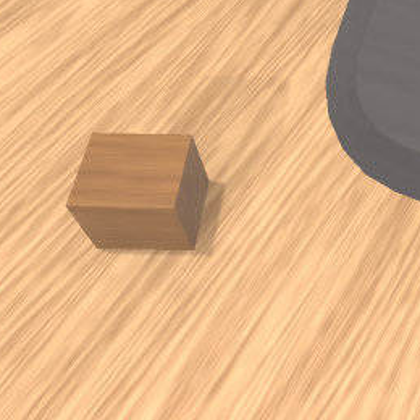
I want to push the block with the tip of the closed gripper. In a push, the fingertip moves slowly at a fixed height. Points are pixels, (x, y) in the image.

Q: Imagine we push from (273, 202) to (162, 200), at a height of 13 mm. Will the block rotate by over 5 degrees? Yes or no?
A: No
